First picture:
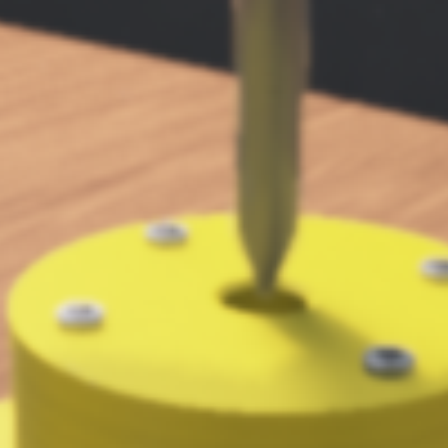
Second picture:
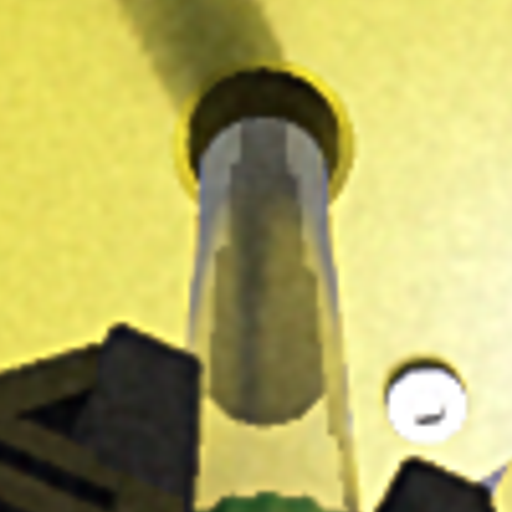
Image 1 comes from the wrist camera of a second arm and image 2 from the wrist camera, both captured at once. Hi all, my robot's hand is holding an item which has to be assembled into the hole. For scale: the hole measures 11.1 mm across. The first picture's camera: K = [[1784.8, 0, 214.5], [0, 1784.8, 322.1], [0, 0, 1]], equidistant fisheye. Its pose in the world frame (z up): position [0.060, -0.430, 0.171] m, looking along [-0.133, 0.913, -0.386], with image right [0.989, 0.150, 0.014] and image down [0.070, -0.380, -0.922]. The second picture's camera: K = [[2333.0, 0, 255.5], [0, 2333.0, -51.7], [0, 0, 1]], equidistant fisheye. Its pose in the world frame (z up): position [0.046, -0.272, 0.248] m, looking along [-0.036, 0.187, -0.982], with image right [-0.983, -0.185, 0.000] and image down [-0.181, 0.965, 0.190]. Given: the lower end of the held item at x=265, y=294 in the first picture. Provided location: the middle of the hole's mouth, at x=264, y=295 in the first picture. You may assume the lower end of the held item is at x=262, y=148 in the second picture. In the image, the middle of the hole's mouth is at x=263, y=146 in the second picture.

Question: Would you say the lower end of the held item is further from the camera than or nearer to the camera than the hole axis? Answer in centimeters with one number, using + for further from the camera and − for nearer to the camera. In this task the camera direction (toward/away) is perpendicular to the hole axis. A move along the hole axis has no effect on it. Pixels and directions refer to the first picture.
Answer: 0.01
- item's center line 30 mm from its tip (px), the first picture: x=271, y=57
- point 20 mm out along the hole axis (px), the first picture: x=268, y=139
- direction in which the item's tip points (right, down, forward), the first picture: [-0.01, 0.92, 0.39]
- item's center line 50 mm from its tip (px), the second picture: x=265, y=421
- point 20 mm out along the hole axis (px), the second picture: x=264, y=234
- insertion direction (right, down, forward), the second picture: [0.00, -0.19, 0.98]
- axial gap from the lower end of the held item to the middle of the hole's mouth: 0.02 cm
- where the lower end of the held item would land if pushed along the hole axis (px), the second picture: x=262, y=148
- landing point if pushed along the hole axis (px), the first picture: x=265, y=295
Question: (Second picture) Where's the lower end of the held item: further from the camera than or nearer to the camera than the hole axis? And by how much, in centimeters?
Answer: further, 0.01 cm
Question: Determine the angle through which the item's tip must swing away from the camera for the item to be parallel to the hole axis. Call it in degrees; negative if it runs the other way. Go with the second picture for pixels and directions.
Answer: 0
